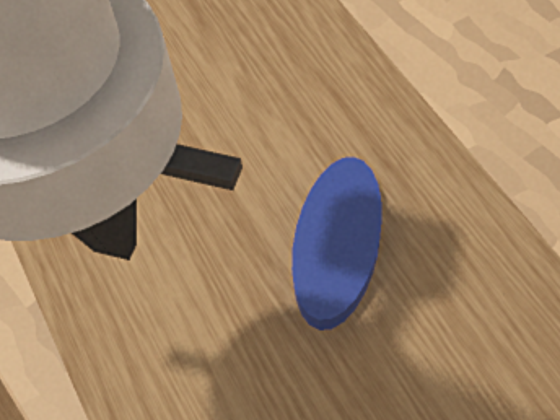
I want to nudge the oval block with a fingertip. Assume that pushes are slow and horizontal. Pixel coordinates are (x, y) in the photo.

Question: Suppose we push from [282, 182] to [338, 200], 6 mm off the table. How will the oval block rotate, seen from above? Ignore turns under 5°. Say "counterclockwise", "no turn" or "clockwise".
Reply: clockwise
